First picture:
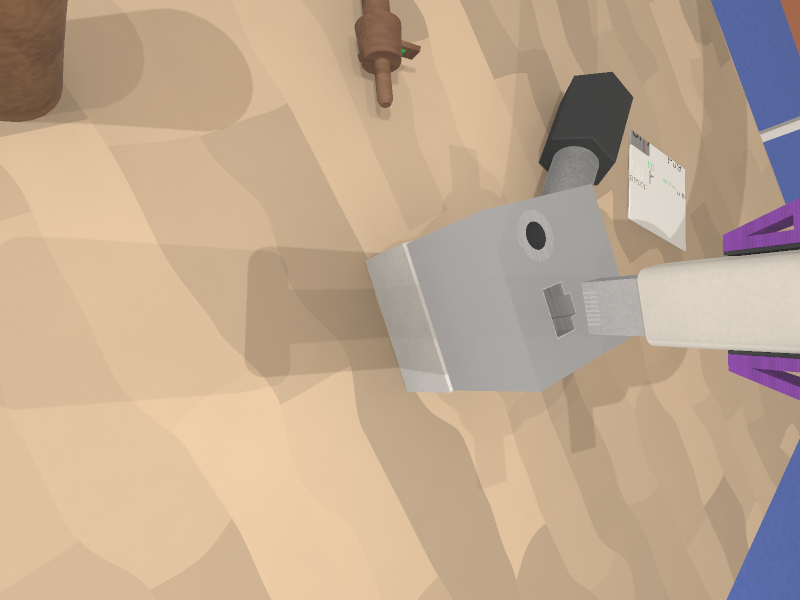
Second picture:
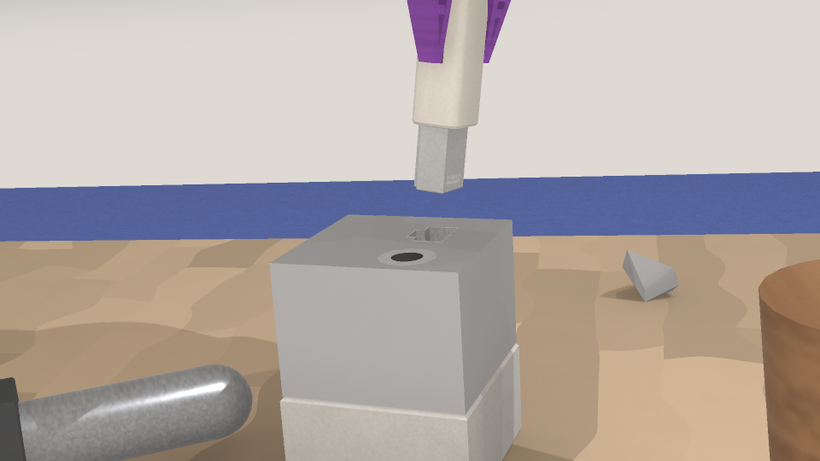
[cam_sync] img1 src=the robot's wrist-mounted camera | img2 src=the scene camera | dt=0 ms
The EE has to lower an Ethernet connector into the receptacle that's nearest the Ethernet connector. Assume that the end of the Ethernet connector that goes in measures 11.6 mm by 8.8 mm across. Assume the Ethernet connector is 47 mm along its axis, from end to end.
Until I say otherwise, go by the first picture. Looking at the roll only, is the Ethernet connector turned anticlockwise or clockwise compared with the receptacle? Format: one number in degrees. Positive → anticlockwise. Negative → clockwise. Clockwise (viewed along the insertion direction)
-6
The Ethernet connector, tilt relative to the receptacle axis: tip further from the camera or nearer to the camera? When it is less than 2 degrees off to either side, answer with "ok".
further
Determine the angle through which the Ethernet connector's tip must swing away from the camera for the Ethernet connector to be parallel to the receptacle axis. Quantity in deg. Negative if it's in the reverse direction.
-5
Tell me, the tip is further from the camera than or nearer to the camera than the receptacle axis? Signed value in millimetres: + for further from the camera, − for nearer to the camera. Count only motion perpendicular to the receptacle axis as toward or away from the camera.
-2
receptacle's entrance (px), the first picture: (559, 309)
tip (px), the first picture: (594, 305)
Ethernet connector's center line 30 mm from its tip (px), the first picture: (741, 301)
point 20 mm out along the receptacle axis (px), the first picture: (636, 297)
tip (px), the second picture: (439, 188)
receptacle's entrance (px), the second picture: (435, 234)
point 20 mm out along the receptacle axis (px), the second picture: (430, 150)
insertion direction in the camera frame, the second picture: [0.06, 0.97, 0.25]
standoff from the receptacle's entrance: 11 mm
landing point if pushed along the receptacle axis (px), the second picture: (442, 234)
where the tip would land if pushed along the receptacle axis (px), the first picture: (554, 312)
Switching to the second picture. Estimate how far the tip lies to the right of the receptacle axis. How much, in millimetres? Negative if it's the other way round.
2
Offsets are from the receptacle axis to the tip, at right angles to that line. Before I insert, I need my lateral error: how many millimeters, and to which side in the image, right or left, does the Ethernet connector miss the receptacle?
2 mm, right
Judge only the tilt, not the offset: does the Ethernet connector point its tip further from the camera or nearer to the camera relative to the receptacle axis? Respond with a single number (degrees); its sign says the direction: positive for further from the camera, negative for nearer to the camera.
-2
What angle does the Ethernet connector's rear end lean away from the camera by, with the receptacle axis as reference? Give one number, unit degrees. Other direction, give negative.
2
